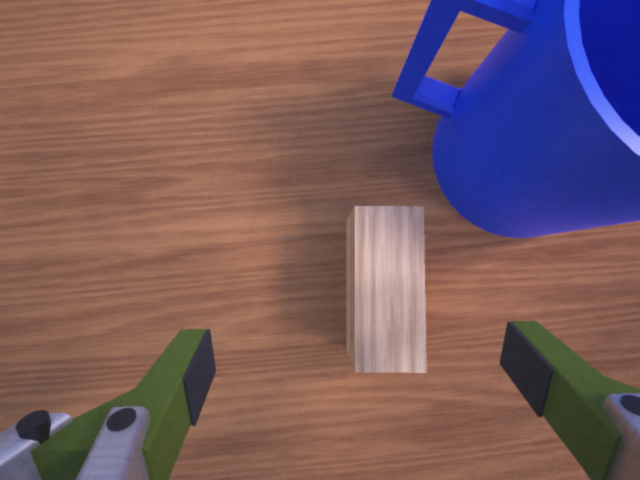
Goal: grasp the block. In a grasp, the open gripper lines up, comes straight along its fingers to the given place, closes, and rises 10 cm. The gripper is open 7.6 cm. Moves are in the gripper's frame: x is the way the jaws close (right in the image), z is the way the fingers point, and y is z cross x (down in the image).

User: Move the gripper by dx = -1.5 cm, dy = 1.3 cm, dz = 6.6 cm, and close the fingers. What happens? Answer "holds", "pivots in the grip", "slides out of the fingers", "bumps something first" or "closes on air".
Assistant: bumps something first

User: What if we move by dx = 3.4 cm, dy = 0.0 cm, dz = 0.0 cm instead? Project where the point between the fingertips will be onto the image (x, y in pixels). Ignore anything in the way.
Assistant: (487, 343)

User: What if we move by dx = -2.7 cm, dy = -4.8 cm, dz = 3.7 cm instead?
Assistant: (261, 145)
